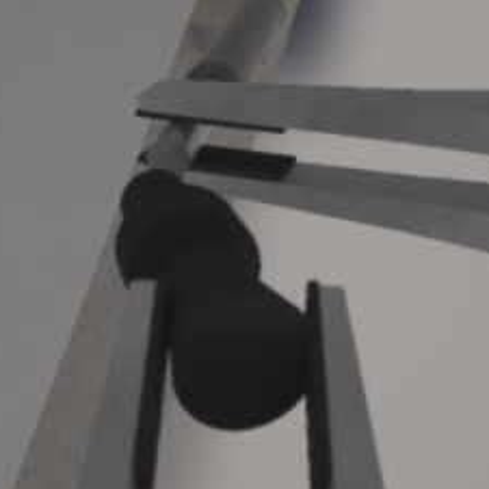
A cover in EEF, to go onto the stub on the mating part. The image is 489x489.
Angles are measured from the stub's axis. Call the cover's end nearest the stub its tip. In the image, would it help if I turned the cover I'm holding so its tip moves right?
Yes

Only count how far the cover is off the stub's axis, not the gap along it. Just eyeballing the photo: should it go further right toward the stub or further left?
It should go further left.

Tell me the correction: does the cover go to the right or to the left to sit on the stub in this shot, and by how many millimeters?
To the left, 2 millimeters

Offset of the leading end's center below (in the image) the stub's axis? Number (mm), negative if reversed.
2

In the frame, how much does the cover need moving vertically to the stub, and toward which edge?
2 mm, toward the top edge

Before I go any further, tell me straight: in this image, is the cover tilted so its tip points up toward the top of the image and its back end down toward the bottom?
No

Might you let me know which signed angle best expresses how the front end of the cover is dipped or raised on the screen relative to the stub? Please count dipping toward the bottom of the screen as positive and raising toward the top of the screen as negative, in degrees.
+3°
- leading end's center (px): [155, 202]
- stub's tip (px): [167, 159]
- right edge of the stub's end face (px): [189, 160]
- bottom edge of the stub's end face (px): [168, 180]
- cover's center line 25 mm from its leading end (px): [180, 247]
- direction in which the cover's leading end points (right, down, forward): [-0.30, -0.35, 0.89]
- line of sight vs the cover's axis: 22 deg
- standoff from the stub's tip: 19 mm
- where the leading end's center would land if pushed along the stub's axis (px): [175, 167]
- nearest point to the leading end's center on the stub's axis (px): [145, 193]
